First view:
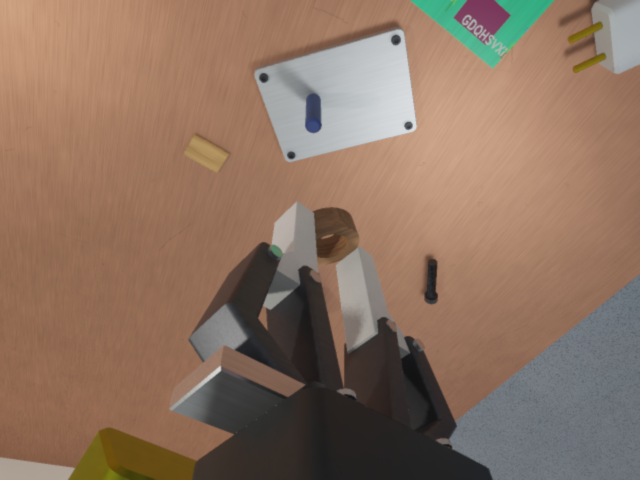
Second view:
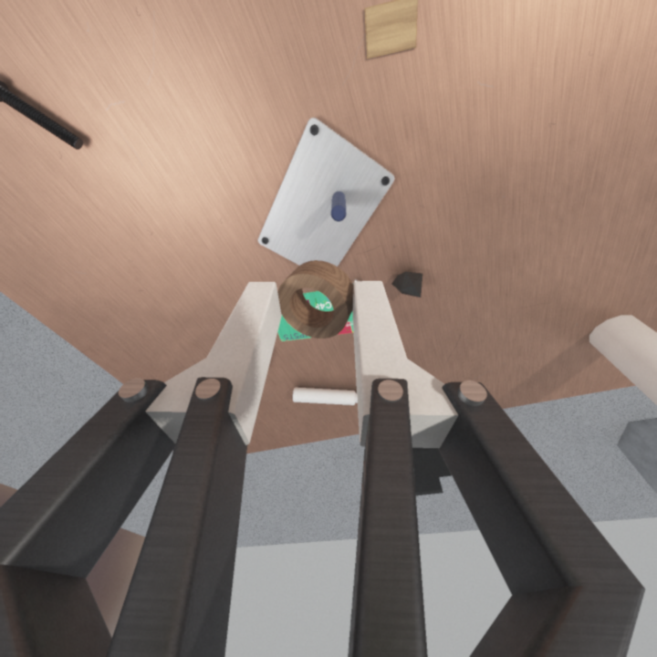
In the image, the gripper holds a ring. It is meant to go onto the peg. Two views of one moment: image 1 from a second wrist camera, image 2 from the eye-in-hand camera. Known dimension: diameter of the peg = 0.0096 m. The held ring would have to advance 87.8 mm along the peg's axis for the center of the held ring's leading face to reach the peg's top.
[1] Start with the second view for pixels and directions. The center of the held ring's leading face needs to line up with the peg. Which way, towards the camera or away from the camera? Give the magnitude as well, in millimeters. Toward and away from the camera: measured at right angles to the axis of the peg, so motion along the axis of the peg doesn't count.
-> towards, 1.2 mm

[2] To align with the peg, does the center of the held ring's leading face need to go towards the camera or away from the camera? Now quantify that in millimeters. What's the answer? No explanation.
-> towards, 1.2 mm
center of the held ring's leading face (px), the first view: (324, 227)
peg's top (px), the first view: (313, 126)
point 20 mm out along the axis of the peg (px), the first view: (313, 143)
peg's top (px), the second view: (338, 214)
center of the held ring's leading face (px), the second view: (322, 292)
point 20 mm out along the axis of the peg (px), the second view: (338, 225)
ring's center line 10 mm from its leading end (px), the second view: (311, 308)
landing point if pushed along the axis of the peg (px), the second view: (329, 215)
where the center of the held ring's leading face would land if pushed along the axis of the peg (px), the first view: (321, 131)
